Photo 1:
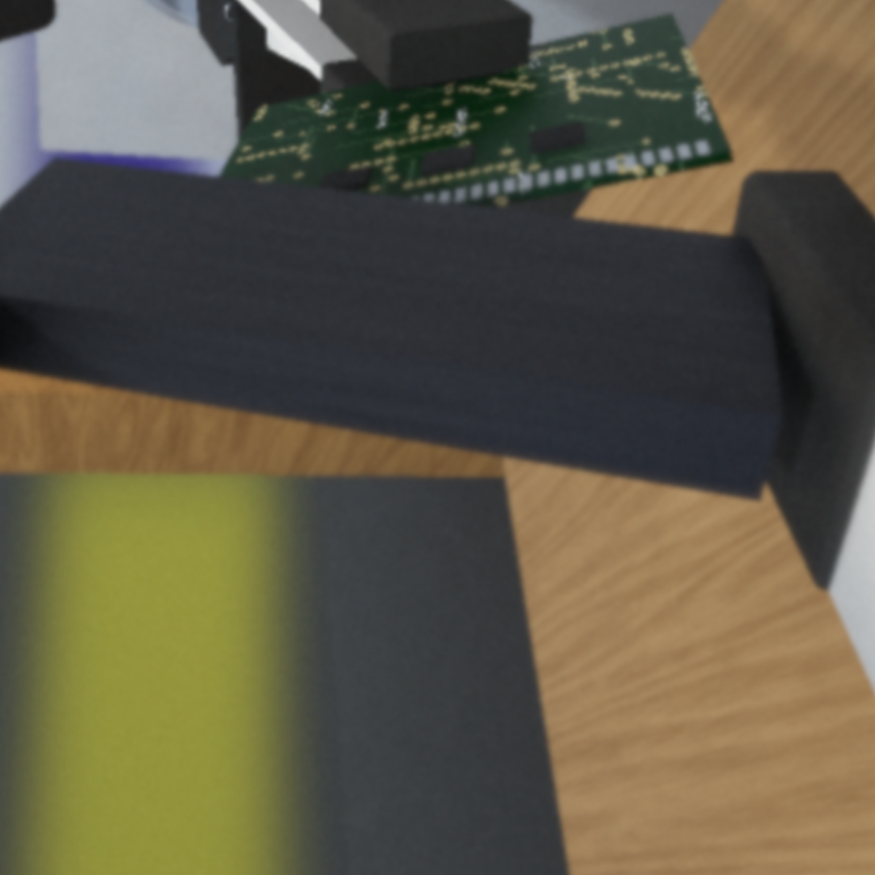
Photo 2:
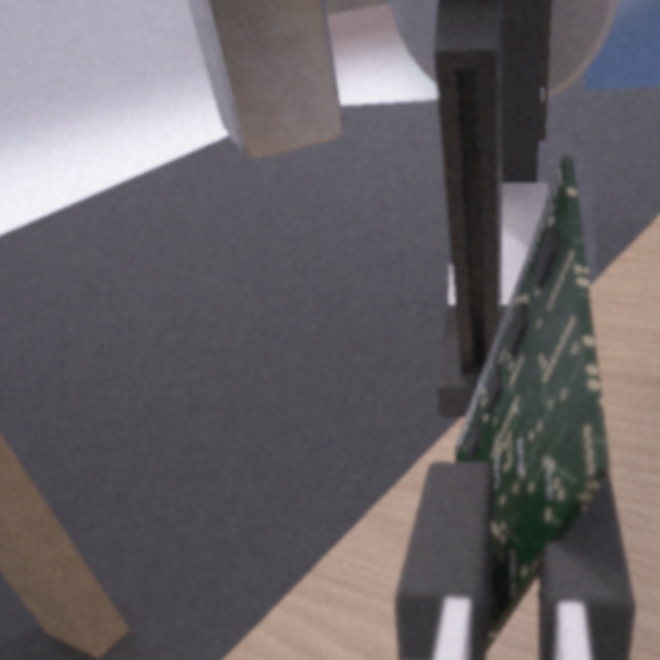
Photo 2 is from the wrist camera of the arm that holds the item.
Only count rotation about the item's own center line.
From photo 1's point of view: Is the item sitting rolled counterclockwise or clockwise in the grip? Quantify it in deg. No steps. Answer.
15.8 degrees counterclockwise
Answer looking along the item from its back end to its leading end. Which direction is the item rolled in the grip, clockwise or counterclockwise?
clockwise
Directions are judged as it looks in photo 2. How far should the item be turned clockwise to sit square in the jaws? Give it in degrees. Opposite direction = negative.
-15.8
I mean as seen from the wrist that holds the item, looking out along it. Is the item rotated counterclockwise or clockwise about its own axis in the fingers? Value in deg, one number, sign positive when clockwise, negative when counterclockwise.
+15.8
